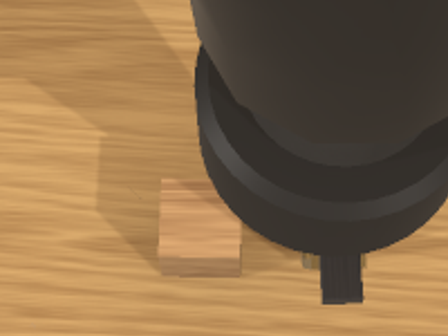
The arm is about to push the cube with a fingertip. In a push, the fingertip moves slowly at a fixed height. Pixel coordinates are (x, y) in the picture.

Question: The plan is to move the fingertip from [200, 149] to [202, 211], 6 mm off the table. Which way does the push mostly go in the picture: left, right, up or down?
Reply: down

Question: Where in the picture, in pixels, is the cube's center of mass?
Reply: [201, 229]

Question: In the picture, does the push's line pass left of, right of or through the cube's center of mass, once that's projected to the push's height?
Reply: Through it

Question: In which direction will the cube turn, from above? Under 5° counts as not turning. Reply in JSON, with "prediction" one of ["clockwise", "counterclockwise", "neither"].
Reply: {"prediction": "neither"}
